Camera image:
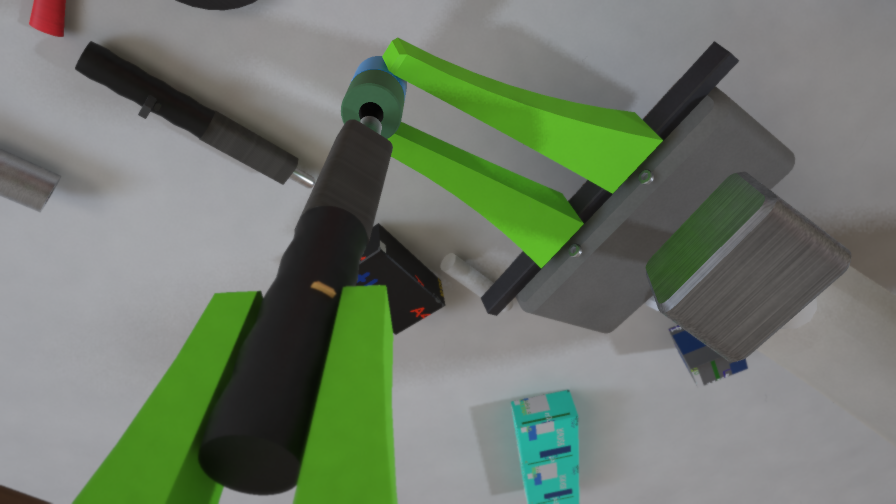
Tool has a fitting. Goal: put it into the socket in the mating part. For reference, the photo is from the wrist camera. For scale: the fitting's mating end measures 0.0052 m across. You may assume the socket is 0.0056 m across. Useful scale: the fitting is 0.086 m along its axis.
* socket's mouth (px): [371, 114]
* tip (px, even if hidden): [371, 124]
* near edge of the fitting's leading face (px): [373, 117]
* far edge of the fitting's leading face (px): [368, 132]
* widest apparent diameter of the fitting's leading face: 18 px
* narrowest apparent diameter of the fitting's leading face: 16 px
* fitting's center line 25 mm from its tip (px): [351, 179]
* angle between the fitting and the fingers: 3°
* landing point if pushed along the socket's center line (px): [372, 120]

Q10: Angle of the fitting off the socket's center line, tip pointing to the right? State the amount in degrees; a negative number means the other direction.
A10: 1

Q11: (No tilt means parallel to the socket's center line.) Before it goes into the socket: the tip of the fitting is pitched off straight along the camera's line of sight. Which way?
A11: Toward the lens

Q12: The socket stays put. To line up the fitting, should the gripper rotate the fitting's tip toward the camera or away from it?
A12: Rotate the tip 4° away from the camera.

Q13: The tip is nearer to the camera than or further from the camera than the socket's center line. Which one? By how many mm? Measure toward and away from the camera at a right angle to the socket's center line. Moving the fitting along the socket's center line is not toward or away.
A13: further, 1 mm

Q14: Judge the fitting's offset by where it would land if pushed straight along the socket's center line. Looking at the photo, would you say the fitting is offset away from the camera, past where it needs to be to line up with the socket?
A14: Yes

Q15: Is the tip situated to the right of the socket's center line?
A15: yes

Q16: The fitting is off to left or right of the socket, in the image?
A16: Right
